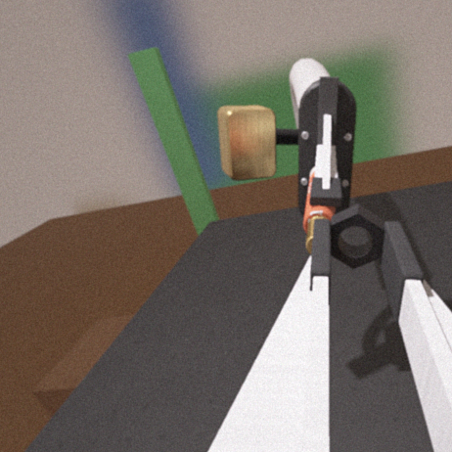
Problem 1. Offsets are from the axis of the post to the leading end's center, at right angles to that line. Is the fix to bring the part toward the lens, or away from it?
Away from the lens, 15.1 mm.

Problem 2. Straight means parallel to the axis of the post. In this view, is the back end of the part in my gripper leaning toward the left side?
Yes

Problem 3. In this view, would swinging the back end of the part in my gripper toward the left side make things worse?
Yes

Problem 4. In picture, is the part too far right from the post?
Yes

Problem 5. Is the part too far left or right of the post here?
right

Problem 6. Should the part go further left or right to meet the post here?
left
